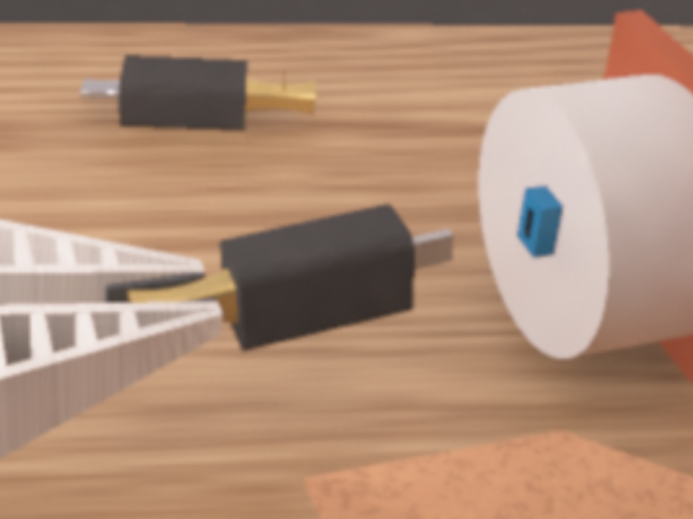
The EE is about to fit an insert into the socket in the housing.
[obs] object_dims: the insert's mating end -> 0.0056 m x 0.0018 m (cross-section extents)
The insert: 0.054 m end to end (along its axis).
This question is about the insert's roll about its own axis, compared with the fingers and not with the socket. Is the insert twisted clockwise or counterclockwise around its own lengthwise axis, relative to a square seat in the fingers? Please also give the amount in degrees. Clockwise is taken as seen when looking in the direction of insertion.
Unclear from this view: somewhere between 21° clockwise and 15° counterclockwise. I'd look again from closer, or from another side.
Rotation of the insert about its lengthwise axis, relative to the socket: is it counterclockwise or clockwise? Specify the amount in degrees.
Unclear from this view: probably between 25° clockwise and 11° counterclockwise. A closer look or another angle would help.
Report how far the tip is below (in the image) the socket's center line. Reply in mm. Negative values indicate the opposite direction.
+1.6
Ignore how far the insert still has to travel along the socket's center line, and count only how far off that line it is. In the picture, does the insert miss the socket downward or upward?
It misses downward in the picture.
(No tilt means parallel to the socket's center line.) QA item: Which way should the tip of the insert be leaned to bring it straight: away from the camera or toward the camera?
The tip should be leaned 2° away from the camera.
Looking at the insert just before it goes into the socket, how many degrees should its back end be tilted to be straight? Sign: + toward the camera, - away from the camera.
+2°
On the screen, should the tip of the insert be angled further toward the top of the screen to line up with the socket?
No
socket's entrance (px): (528, 223)
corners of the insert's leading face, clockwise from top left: (449, 228), (453, 234), (452, 261), (448, 255)
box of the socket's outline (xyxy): [523, 205, 534, 241]
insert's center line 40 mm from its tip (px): (220, 298)
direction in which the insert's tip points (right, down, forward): [0.95, -0.17, 0.27]
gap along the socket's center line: 16.0 mm
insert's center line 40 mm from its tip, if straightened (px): (218, 280)
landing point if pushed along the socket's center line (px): (536, 231)
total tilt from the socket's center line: 5°
